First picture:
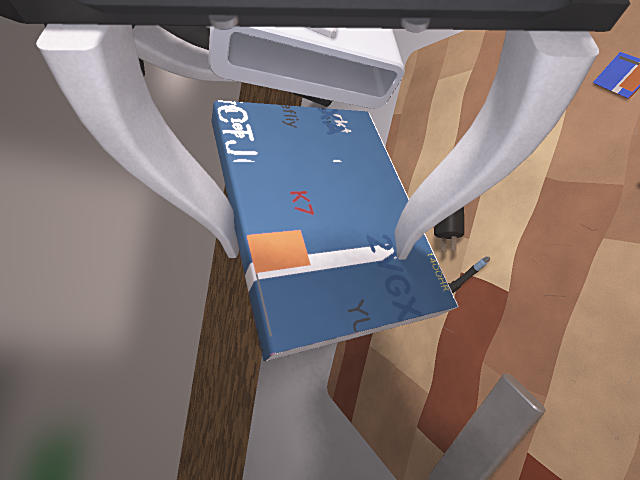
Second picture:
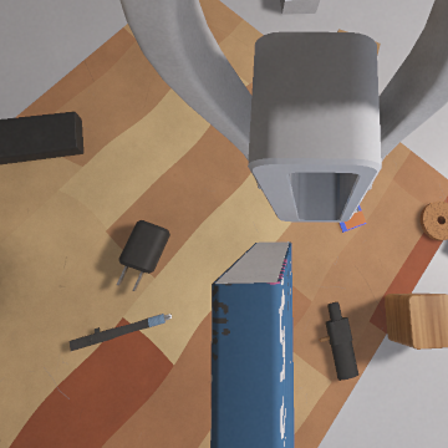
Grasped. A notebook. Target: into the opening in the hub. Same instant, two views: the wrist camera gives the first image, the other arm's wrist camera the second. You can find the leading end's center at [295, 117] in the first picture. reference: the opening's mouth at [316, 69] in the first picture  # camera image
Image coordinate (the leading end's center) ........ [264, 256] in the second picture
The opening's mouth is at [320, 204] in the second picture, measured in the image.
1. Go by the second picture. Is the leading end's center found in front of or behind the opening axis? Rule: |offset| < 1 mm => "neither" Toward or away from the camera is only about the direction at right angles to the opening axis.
In front

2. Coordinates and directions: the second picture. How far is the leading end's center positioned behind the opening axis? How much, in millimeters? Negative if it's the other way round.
-7.3

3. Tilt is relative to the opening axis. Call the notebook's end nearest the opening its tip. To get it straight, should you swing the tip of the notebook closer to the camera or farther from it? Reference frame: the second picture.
farther

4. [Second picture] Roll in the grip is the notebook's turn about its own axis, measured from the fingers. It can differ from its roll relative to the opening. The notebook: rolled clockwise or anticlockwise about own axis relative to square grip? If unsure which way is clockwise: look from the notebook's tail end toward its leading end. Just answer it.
Clockwise

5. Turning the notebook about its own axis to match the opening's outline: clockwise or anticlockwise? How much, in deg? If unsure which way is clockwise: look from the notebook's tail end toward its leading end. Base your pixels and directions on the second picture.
1 deg anticlockwise

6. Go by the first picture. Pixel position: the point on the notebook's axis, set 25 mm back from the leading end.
[308, 152]

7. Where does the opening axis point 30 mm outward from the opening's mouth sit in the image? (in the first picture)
[322, 109]

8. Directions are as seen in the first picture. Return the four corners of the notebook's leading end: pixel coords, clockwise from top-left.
[213, 99], [369, 111], [358, 130], [211, 124]

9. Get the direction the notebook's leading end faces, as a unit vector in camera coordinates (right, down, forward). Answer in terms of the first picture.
[-0.28, -0.88, 0.39]

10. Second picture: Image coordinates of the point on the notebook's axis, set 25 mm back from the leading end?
[264, 336]

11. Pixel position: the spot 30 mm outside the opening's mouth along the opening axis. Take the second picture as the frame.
[320, 293]

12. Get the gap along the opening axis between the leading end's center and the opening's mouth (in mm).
18.5

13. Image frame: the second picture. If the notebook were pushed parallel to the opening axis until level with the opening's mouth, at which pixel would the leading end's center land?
[266, 199]

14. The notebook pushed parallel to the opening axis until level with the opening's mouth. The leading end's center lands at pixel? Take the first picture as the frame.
[293, 93]
